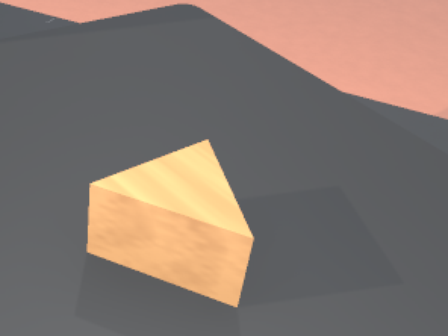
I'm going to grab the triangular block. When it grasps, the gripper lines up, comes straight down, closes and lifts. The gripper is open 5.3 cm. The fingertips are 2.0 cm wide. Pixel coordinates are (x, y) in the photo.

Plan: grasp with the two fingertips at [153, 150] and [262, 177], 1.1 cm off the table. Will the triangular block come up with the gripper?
No.
